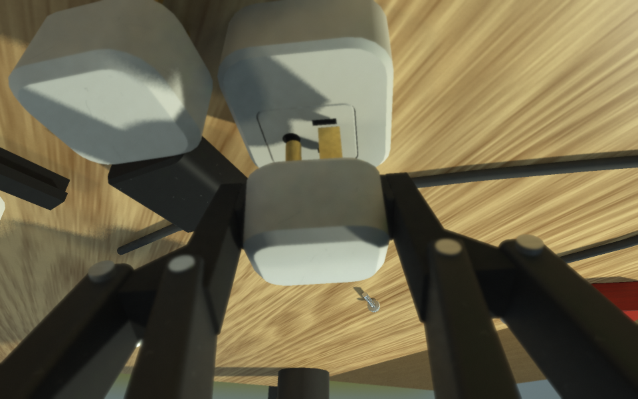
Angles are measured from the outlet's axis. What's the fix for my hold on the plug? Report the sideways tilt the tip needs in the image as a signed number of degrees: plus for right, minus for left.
3.5°
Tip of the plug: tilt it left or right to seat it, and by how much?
Right by 3.5°
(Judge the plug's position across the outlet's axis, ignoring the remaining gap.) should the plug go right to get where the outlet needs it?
no
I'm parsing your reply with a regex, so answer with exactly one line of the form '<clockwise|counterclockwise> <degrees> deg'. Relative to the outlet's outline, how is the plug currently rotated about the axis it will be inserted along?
clockwise 4.6 deg
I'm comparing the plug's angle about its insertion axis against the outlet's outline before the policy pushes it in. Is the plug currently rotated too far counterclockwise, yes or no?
No.
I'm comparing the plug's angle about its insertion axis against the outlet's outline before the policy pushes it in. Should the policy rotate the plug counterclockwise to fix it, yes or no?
Yes.
